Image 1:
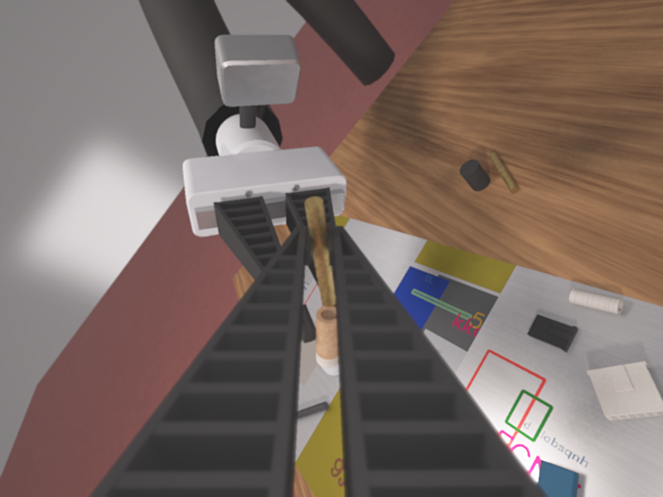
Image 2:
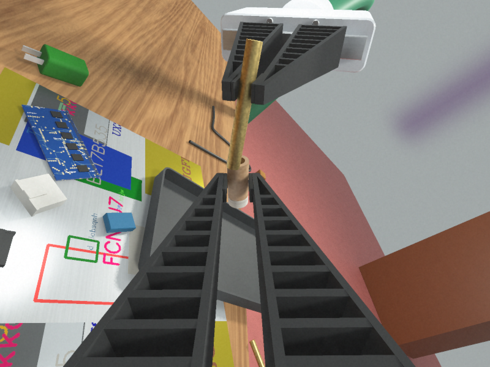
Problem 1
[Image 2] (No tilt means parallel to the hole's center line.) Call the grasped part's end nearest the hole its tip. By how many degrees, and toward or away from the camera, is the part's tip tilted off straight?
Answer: 8 degrees, toward the camera.
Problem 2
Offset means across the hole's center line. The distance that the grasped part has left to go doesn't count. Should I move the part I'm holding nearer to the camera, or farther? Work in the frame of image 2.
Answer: I should move it farther.
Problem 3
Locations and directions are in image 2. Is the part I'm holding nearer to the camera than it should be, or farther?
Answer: It's nearer than it should be.
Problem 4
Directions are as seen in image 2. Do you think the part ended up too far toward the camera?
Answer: Yes
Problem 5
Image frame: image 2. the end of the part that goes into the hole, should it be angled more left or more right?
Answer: right
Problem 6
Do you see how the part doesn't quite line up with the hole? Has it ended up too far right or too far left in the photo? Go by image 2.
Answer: It's ended up too far left.
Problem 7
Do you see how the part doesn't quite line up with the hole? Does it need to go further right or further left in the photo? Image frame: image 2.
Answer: It needs to go further right.
